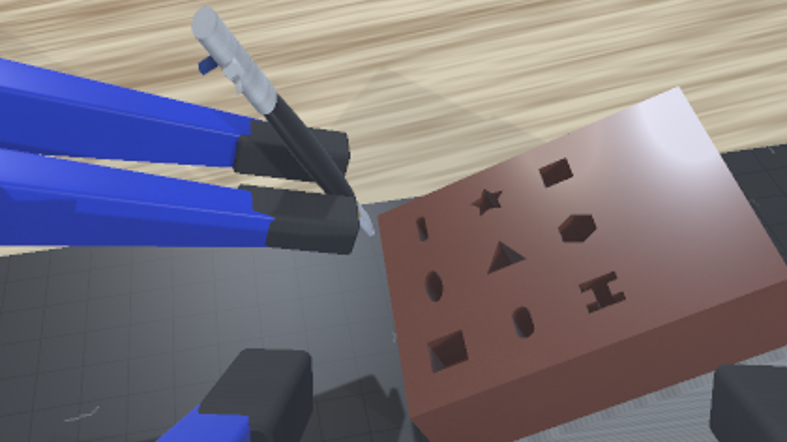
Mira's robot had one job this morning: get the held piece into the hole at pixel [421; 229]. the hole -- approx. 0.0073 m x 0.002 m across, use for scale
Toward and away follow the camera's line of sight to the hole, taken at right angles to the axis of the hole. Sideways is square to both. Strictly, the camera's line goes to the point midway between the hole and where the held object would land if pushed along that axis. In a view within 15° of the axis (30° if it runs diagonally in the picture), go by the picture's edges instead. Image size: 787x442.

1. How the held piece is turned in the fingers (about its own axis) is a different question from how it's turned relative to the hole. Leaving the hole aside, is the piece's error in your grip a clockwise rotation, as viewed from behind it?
No
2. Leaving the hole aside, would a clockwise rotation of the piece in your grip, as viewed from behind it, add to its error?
No
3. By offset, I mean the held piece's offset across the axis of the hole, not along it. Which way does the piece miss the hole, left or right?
left
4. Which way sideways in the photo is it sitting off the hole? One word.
left
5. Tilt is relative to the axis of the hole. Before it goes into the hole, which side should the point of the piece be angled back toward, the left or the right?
It should be angled back toward the left.
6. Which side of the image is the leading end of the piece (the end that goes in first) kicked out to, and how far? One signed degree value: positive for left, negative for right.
-3°
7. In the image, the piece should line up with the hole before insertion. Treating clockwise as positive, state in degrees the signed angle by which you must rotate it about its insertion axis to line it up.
+8°
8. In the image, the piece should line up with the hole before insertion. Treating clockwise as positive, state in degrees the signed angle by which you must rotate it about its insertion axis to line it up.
+8°
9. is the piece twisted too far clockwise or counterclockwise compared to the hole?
counterclockwise
